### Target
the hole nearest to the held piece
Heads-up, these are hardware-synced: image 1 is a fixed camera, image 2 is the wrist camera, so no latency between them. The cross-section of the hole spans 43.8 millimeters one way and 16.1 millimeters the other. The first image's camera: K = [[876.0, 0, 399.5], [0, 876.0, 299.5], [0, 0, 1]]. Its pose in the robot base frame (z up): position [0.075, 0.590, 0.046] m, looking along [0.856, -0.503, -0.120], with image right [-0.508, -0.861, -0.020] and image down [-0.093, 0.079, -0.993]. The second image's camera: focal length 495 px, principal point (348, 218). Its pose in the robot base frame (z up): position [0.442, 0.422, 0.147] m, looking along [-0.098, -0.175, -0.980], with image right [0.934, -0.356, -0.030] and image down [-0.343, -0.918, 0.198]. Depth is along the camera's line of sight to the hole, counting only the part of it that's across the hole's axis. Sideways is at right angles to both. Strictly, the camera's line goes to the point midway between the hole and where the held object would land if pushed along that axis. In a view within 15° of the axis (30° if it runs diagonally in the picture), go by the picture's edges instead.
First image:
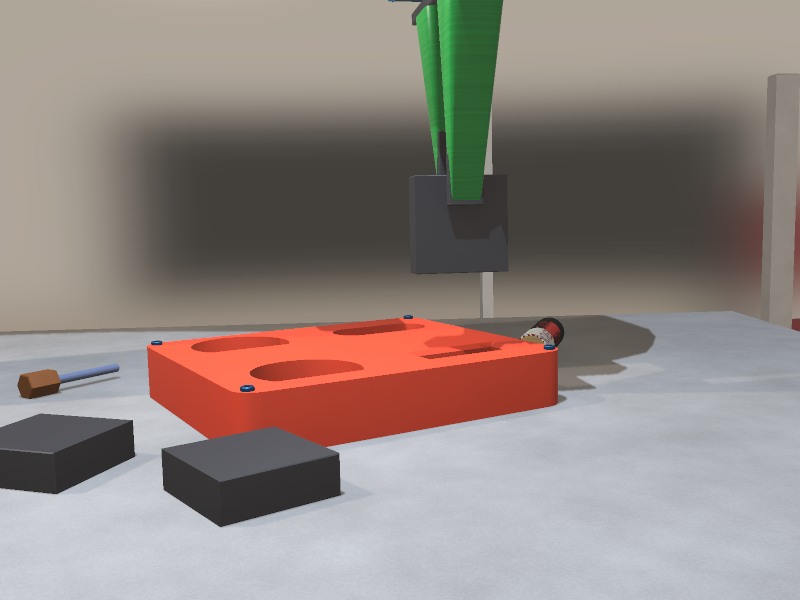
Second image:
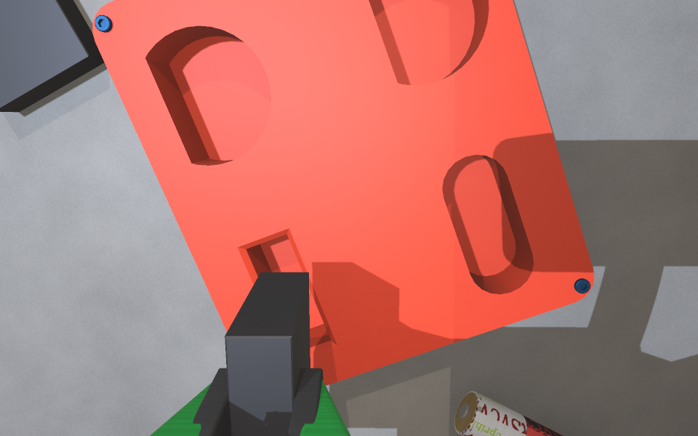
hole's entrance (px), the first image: (462, 349)
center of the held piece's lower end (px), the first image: (459, 272)
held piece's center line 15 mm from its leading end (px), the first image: (458, 238)
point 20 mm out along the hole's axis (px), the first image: (462, 305)
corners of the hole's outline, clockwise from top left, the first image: (411, 352), (491, 342), (512, 347), (431, 358)
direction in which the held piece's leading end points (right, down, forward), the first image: [0.02, 1.00, 0.09]
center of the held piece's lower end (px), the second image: (286, 338)
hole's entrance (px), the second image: (288, 297)
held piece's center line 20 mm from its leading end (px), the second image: (277, 373)
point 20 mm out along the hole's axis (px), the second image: (279, 319)
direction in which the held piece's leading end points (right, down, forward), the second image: [0.00, -0.20, 0.98]
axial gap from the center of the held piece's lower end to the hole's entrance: 34.5 mm
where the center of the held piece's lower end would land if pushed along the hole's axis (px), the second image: (301, 297)
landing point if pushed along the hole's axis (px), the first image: (460, 348)

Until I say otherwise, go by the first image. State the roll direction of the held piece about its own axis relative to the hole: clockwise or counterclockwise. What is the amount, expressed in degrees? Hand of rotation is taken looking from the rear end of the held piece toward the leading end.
21° clockwise

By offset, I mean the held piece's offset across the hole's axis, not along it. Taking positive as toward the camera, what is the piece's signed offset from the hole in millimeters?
-4.6 mm

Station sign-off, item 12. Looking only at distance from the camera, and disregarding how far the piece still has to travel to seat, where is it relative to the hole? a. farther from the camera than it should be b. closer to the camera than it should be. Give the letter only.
a

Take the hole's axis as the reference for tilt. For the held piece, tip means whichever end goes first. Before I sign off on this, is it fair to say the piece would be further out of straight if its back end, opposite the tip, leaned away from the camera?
Yes
